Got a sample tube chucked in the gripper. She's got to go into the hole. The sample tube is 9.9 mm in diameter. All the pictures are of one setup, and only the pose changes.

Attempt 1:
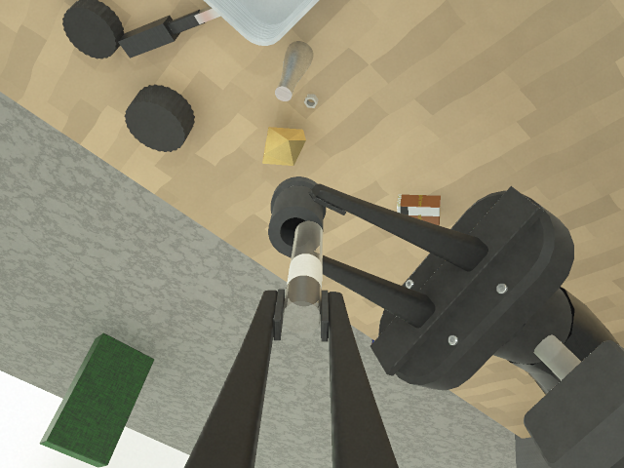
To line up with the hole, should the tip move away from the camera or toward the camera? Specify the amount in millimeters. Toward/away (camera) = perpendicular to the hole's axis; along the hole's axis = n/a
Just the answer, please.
1 mm away
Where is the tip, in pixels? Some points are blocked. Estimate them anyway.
(309, 232)

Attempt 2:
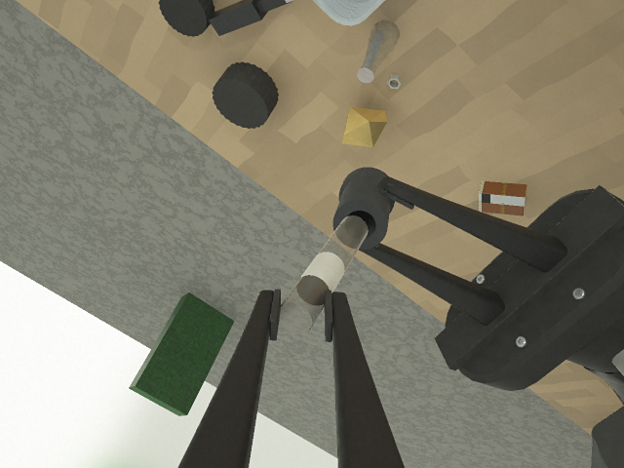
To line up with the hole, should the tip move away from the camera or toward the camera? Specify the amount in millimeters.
1 mm away
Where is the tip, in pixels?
(354, 227)
